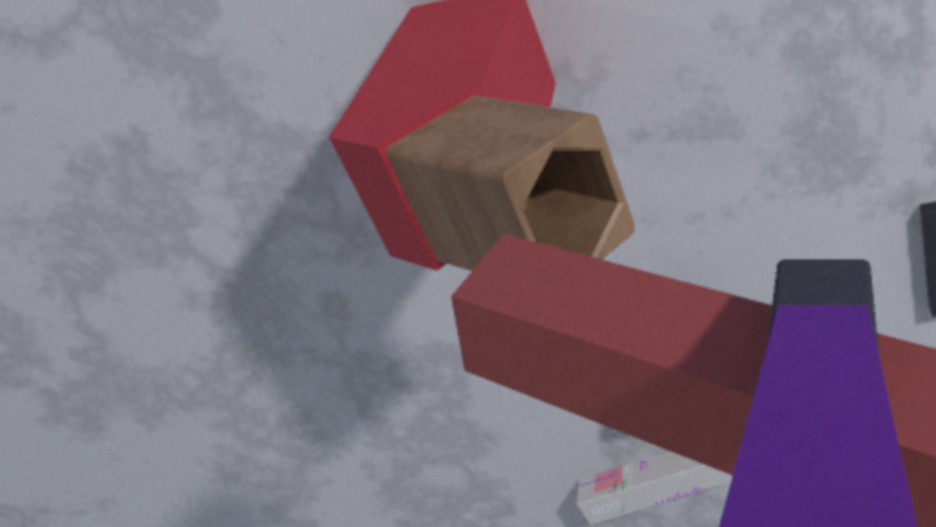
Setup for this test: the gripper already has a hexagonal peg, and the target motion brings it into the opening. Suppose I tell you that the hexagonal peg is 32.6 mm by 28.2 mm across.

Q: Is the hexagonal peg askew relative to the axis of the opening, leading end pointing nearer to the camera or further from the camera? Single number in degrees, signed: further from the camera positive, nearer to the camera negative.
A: 0
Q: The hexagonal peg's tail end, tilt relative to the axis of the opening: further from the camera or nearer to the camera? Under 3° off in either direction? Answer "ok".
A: ok
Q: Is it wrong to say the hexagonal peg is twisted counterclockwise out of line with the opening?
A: Yes
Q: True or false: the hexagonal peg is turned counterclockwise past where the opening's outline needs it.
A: False
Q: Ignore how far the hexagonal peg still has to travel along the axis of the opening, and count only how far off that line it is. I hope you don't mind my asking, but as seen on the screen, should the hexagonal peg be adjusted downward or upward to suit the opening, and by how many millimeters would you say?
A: Upward, 26.6 mm
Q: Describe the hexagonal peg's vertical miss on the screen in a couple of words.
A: Too far down
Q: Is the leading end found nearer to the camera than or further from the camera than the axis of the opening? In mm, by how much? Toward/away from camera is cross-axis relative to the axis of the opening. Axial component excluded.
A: Nearer, 45.7 mm
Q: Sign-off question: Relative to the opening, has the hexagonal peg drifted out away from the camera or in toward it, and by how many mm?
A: In toward the camera, 45.7 mm
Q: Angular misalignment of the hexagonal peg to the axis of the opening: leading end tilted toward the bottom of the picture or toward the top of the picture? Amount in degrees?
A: 0°
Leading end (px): (515, 307)
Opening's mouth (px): (575, 205)
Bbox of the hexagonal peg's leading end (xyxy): [452, 235, 570, 376]
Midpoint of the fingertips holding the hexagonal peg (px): (824, 388)
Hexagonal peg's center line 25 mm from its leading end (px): (601, 335)
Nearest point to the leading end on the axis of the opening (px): (686, 231)
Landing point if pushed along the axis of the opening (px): (399, 270)
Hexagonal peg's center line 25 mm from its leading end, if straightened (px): (601, 335)
